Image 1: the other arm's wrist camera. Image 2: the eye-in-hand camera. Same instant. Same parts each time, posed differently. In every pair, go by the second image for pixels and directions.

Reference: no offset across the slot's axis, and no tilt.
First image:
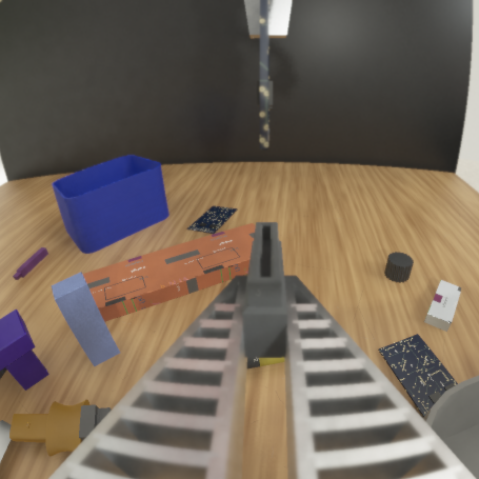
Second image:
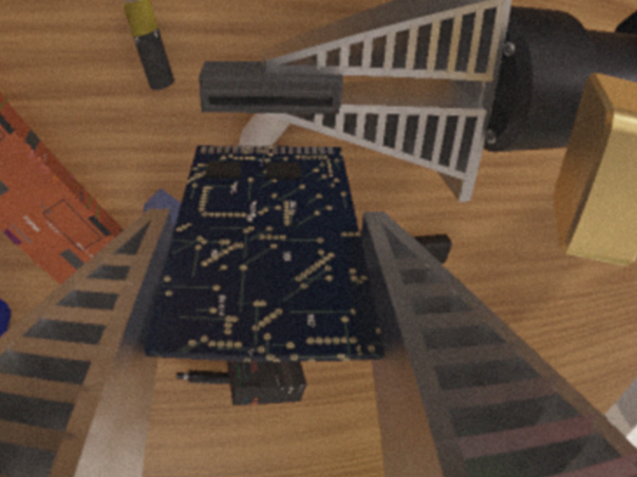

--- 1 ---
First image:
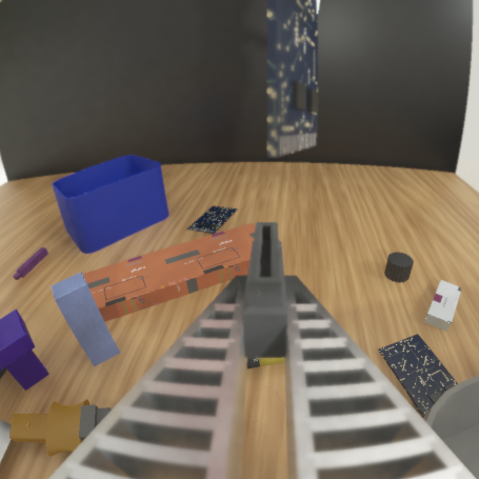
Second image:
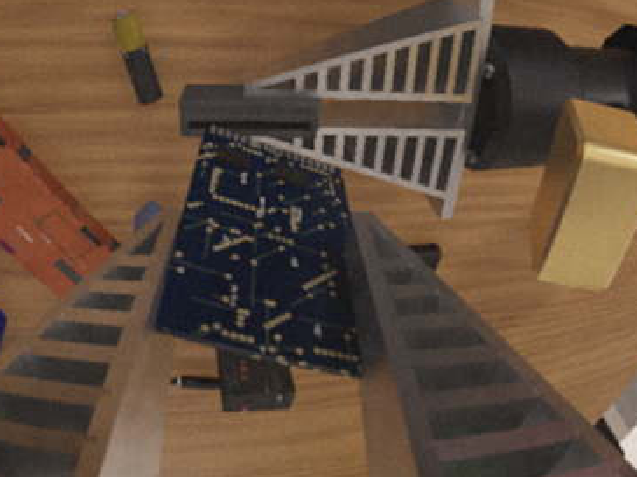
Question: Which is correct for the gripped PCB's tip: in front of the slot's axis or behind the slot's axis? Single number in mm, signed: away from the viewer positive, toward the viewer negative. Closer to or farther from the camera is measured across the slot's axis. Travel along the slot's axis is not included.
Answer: -8.4
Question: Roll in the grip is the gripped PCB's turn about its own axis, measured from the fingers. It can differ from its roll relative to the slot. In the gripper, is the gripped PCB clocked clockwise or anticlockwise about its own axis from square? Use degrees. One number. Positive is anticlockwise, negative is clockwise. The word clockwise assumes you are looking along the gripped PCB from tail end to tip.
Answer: -20
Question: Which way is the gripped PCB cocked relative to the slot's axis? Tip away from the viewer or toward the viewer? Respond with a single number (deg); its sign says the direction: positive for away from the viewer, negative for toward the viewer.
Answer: 0
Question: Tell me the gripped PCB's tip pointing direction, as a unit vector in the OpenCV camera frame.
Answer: [-0.01, -0.50, 0.87]

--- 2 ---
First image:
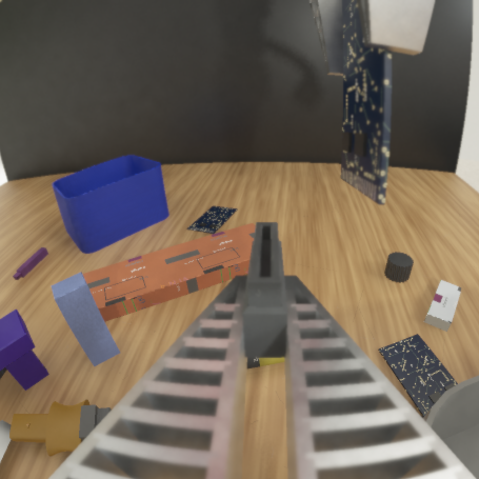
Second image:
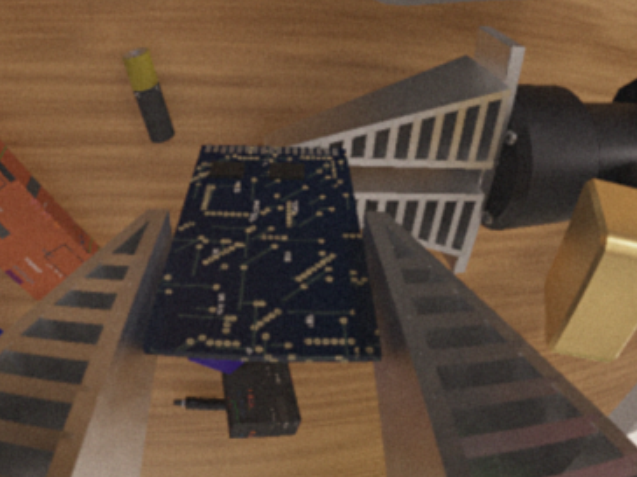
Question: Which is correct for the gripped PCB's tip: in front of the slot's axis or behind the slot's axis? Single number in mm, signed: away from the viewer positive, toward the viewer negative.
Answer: -26.4
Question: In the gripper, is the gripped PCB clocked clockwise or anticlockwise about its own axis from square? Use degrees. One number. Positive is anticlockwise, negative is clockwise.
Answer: 0
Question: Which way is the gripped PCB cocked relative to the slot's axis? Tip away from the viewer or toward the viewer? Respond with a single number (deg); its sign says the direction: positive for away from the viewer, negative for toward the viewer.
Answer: 0
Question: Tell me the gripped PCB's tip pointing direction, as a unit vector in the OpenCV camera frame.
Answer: [0.01, -0.50, 0.87]

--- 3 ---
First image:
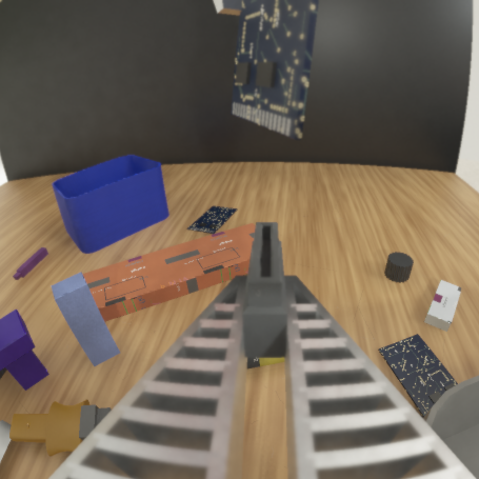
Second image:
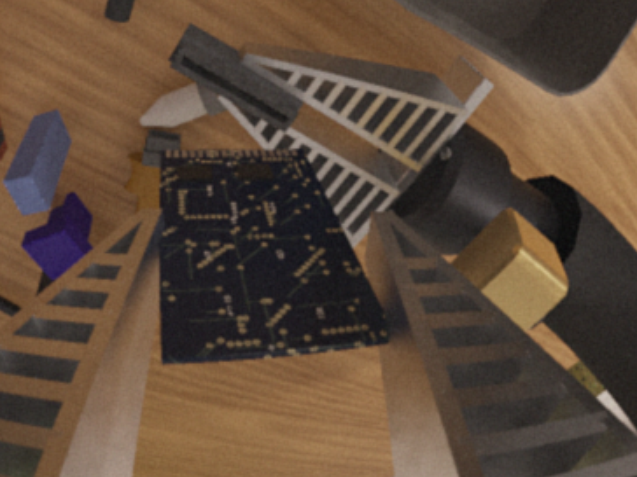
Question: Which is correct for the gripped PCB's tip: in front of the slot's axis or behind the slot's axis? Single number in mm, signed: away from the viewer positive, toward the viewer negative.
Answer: 2.6
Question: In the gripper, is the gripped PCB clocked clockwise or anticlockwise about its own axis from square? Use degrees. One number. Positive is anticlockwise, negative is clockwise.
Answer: -4
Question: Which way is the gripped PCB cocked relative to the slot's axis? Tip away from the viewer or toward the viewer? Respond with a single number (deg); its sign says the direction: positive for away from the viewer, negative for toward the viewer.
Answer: 2
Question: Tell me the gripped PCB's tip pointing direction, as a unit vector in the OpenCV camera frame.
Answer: [-0.20, -0.47, 0.86]

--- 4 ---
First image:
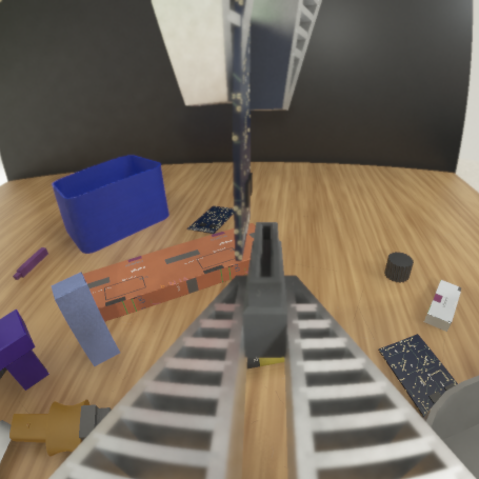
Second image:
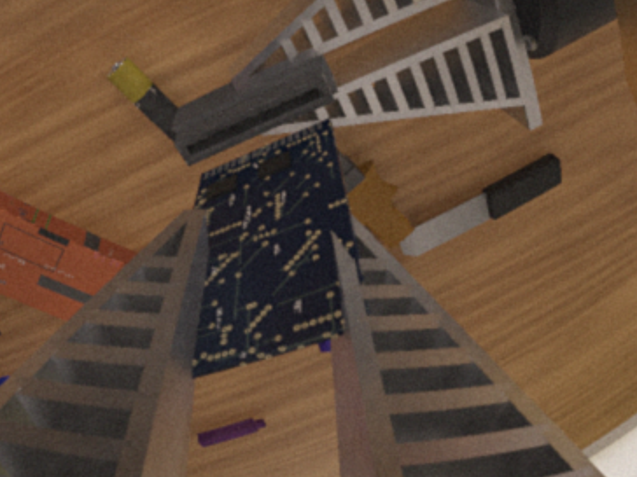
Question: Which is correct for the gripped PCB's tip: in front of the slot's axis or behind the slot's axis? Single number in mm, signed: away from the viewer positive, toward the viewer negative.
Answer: 5.3
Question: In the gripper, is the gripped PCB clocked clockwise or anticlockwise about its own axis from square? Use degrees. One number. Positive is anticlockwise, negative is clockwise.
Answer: 27
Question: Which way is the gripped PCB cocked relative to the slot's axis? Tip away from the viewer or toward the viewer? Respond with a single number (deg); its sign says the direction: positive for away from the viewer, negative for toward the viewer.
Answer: 0
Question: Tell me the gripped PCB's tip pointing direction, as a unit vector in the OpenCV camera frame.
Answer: [-0.01, -0.50, 0.87]

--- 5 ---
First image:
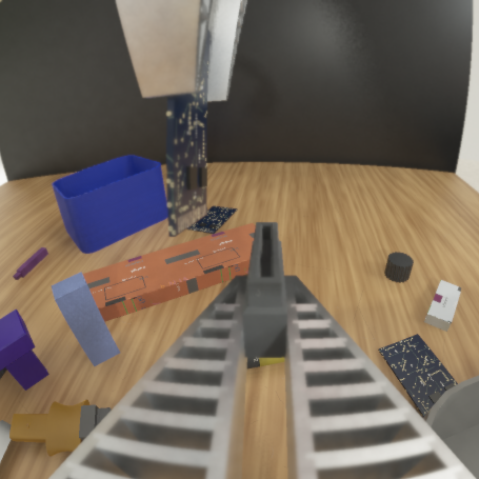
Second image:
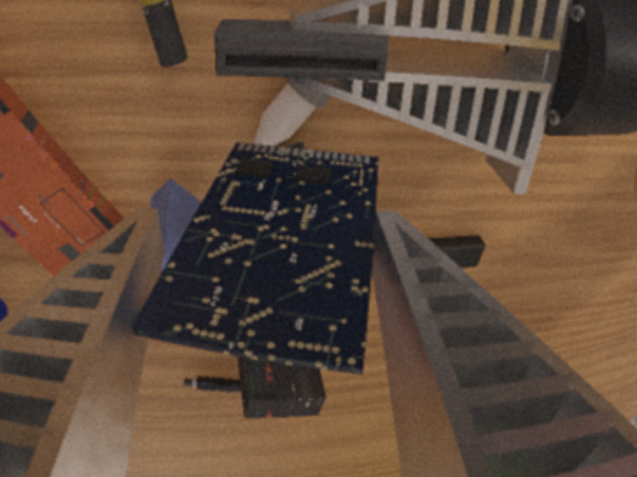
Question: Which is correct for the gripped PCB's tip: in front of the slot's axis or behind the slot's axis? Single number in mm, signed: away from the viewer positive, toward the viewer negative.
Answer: 21.1
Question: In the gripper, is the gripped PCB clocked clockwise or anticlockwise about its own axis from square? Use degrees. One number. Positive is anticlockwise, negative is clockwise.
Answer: 0
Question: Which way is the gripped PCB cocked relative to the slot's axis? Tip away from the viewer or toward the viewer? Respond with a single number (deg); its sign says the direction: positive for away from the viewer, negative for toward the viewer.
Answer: 1
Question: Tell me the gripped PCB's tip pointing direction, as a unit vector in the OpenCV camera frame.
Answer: [0.18, -0.48, 0.86]
